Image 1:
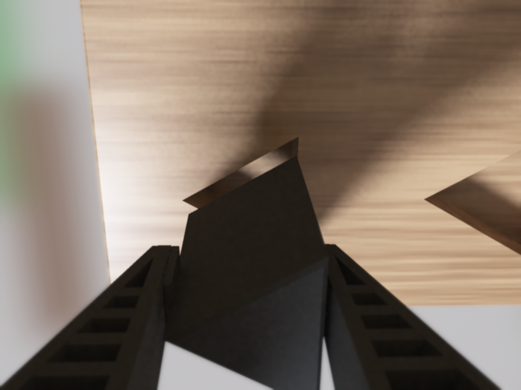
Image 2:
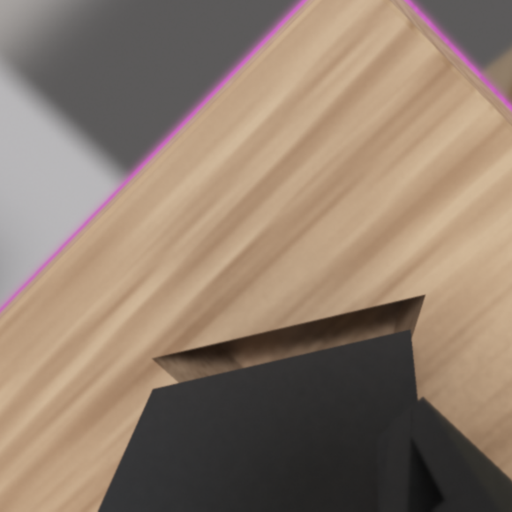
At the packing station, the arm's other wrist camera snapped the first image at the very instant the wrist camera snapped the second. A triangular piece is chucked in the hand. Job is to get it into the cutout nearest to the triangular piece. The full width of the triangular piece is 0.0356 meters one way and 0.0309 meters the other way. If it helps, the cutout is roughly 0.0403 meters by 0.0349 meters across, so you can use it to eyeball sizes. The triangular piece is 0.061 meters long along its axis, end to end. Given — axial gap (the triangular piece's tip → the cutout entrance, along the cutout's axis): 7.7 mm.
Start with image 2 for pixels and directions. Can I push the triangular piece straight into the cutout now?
Yes. It's lined up and straight, so push it straight in.
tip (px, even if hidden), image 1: (259, 212)
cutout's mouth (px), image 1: (258, 200)
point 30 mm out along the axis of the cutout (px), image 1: (262, 245)
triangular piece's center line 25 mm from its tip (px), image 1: (262, 252)
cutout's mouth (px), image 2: (308, 399)
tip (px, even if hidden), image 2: (301, 423)
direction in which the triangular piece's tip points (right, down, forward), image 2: [0.03, -0.26, 0.96]
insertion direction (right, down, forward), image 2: [0.03, -0.26, 0.96]
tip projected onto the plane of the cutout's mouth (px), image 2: (304, 395)
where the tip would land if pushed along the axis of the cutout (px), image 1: (258, 202)
